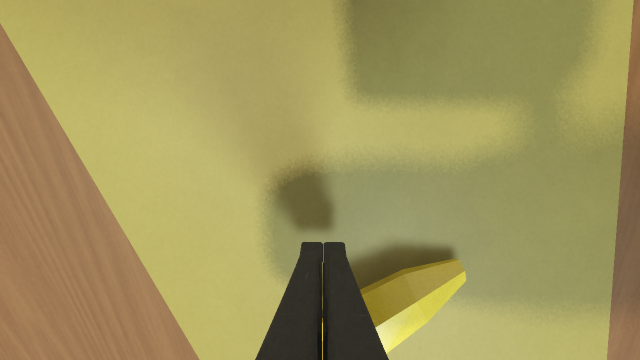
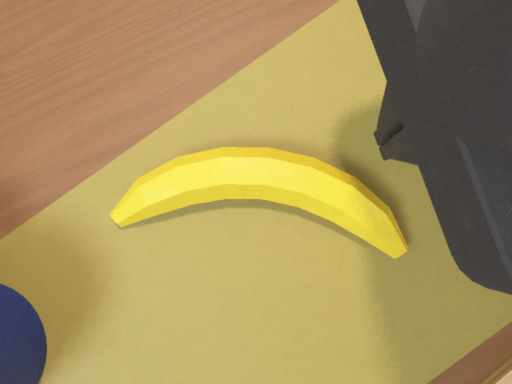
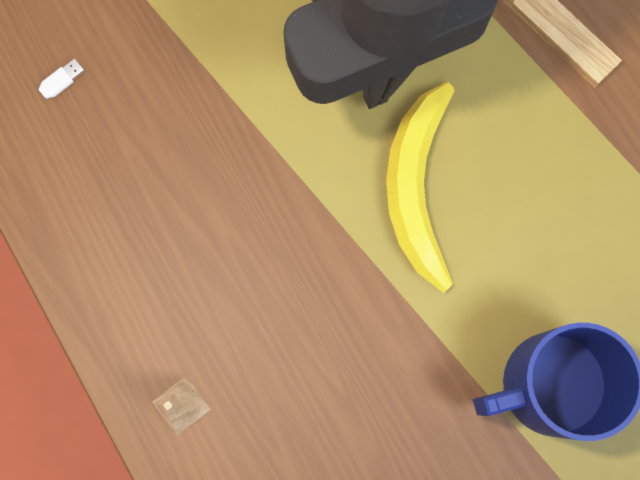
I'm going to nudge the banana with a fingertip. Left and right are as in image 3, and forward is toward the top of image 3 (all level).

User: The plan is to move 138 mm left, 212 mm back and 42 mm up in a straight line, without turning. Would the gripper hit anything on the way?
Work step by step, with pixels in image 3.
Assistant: Path of the gripper's tip: (375, 98) to (182, 371)
Height above the table: 13 mm to 55 mm
Nothing is in the way.
Answer: No.
